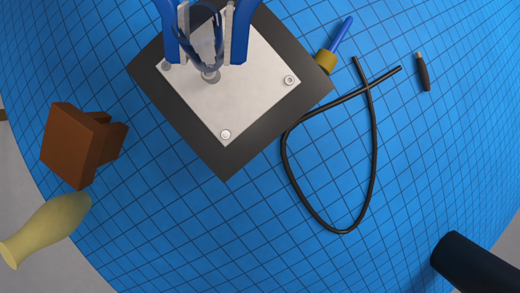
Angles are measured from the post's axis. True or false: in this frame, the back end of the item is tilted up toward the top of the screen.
True
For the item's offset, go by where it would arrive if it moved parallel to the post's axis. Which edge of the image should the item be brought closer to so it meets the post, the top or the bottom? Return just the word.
bottom
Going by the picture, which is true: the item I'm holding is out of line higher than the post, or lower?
higher
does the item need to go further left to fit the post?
yes
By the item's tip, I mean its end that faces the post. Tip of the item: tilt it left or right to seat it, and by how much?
Right by 3°
